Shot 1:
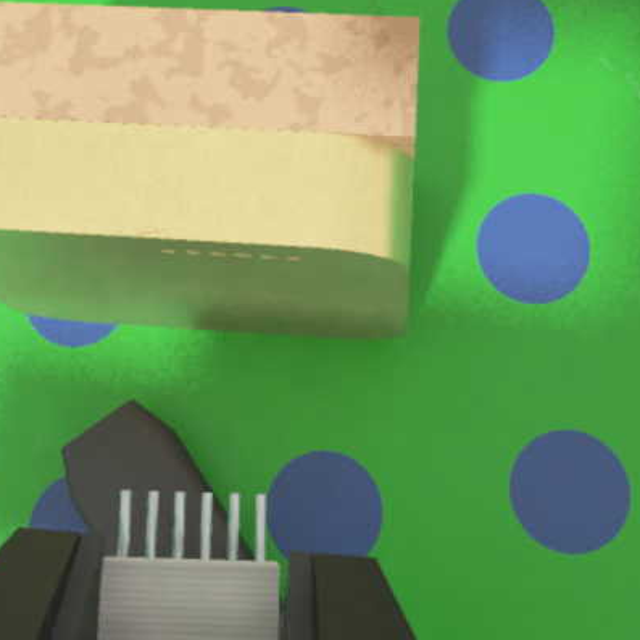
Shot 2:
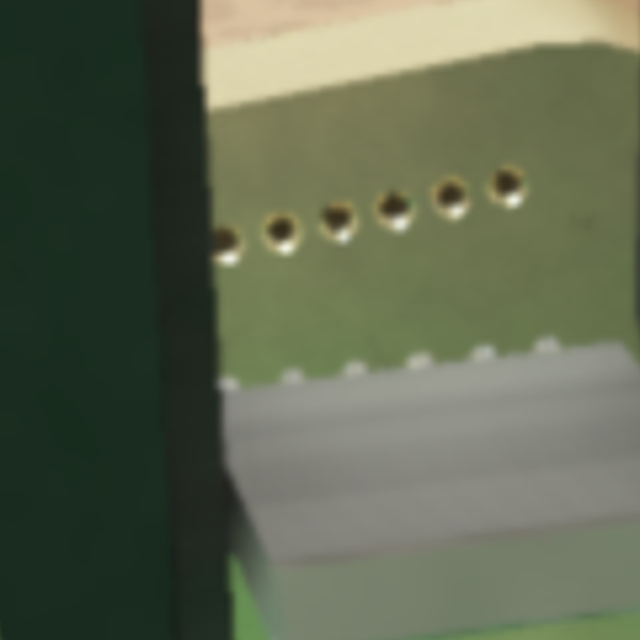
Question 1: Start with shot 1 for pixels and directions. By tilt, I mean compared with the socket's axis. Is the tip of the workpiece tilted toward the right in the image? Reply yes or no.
no
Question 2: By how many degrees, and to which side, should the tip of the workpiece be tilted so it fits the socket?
3° to the right
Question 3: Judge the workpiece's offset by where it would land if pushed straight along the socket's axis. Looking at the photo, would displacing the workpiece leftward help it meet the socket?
No
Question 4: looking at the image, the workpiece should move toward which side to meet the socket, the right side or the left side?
the right side
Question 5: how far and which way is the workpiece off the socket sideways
1.5 mm left
